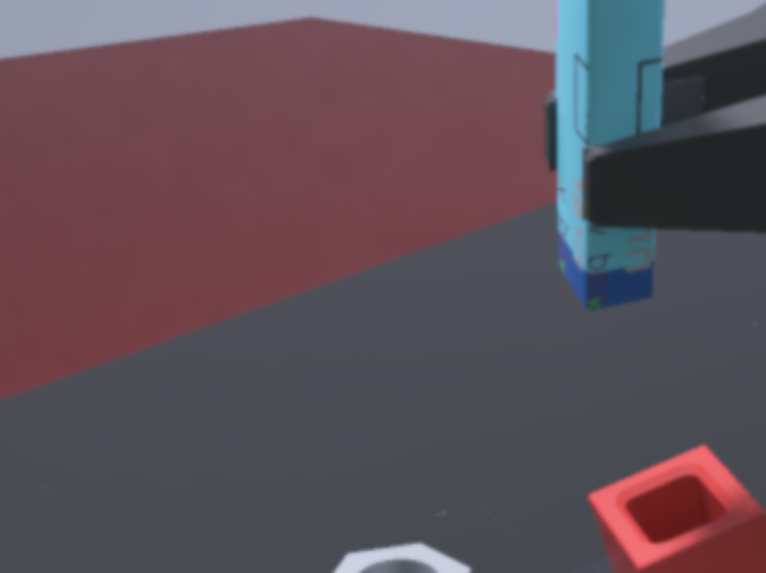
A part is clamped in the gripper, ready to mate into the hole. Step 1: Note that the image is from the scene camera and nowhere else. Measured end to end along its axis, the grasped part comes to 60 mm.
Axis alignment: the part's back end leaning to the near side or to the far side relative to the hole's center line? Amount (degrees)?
near side, 12 degrees
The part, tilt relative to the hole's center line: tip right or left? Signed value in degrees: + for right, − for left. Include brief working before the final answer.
Tip at [605, 280]
30 mm back along its center line: [607, 128]
If it were straight, that would be at [557, 122]
The difference has a component of 45.7 px right
At about 6.07 px/mm, that's 45.7 / 6.07 = 7.5 mm
Its back end leans asin(7.5 / 30) = 14° that way, so its tip points left
Answer: -14
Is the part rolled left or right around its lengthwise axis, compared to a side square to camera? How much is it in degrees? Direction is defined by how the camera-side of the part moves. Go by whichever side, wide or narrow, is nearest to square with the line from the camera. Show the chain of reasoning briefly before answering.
Across its tip, its midline runs from [571, 287] to [637, 274]
Square to the camera, that would run from [569, 280] to [640, 281]
So it's rolled about 21° right
Answer: right, 21 degrees
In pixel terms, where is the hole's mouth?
[673, 502]
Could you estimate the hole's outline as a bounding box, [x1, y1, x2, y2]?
[618, 464, 730, 543]
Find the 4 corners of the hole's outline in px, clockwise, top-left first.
[618, 496], [691, 464], [730, 508], [653, 543]
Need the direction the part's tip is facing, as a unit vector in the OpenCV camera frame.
[-0.03, 0.77, 0.63]
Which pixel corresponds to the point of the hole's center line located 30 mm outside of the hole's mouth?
[633, 370]
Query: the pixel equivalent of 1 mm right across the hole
5.2
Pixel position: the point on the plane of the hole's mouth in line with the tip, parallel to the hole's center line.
[670, 498]
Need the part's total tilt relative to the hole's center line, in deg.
19 degrees
